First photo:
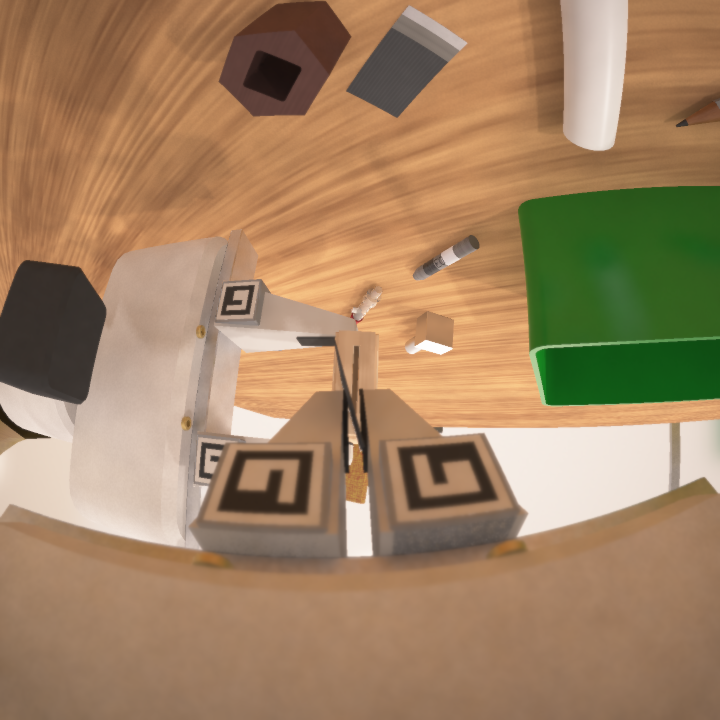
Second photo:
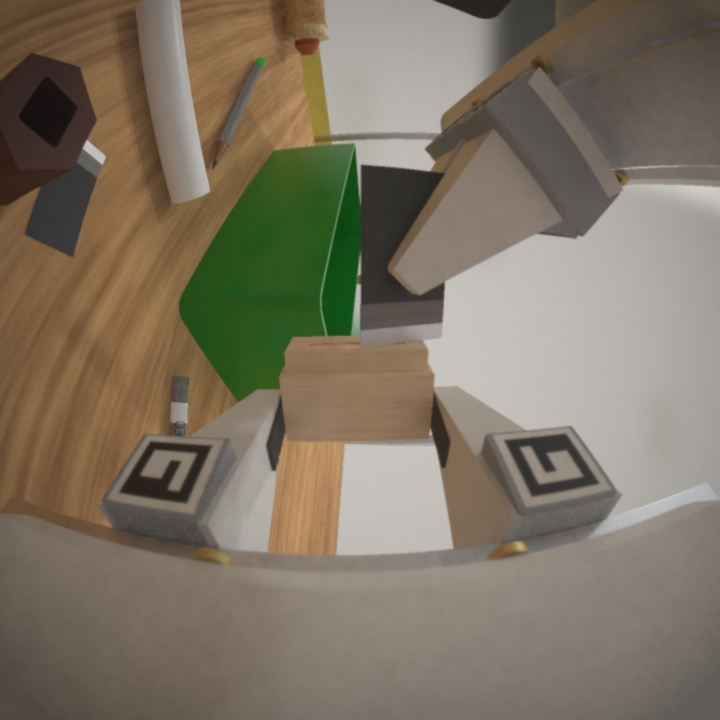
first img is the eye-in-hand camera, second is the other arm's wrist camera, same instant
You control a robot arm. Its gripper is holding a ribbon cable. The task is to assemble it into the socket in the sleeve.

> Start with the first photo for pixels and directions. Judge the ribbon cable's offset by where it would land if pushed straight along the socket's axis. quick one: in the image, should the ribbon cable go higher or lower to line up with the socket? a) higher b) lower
a

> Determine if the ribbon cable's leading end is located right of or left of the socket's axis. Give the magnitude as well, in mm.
Left, 1.1 mm

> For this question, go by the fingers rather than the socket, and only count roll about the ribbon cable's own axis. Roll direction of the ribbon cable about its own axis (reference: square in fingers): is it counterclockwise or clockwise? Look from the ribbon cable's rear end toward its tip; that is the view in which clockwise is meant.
Counterclockwise

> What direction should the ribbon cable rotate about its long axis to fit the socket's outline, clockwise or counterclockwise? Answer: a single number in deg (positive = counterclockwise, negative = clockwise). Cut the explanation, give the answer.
-18

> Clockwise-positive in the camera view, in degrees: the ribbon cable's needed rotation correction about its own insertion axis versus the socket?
18°

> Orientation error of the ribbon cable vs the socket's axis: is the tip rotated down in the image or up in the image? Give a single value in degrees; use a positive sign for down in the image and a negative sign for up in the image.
-1
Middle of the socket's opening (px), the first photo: (355, 380)
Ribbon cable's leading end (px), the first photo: (351, 416)
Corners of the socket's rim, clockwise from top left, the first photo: (354, 345), (359, 345), (356, 417), (350, 417)
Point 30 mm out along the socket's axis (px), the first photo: (356, 349)
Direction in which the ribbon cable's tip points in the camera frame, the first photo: [-0.01, 0.28, 0.96]
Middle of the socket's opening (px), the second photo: (356, 342)
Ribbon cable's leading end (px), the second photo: (402, 342)
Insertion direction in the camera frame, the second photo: [0.01, 0.93, 0.36]
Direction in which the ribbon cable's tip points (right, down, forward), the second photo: [0.00, 0.93, 0.37]
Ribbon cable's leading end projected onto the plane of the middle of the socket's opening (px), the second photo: (402, 343)
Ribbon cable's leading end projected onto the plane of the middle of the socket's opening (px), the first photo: (351, 416)
